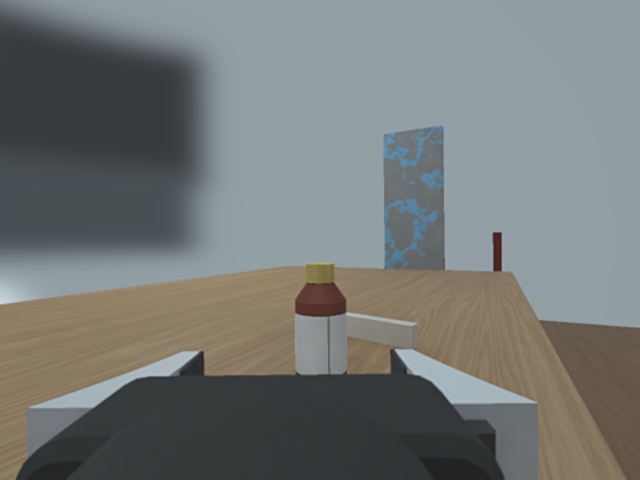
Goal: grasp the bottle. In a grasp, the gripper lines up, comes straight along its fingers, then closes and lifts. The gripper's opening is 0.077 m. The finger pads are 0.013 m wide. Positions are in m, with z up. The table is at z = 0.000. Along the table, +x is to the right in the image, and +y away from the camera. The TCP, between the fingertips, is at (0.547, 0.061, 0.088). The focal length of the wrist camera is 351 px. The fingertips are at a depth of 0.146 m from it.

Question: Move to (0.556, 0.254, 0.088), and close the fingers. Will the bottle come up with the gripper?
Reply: Yes

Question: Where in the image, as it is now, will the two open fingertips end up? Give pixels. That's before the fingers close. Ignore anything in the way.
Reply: (280, 293) and (360, 293)

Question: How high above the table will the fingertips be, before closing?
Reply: 0.088 m
